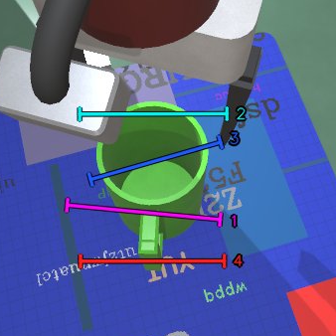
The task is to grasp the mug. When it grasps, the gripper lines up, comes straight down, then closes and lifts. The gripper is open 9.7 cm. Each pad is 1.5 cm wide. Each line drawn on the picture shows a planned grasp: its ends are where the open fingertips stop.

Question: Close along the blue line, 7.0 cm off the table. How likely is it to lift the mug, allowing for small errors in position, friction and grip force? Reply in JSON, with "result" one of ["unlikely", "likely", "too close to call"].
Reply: {"result": "likely"}
